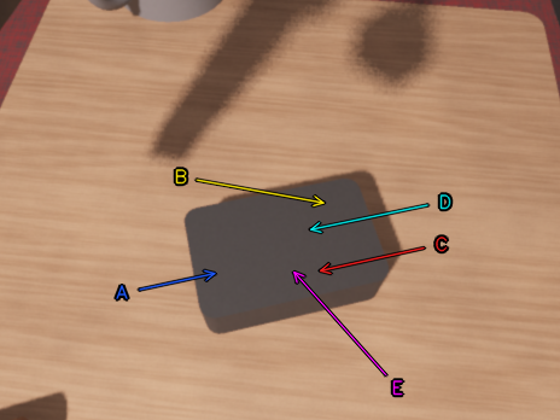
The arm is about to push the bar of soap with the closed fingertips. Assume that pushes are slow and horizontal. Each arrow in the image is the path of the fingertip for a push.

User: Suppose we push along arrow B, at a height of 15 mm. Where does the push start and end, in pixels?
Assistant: From (196, 179) to (323, 202)

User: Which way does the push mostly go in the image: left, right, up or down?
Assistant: right

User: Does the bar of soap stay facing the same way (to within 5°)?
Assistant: No
